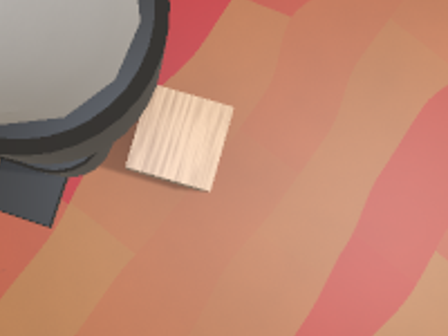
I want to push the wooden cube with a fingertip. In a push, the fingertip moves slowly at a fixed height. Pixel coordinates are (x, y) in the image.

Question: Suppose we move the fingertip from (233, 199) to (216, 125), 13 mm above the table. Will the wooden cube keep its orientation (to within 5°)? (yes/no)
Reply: no
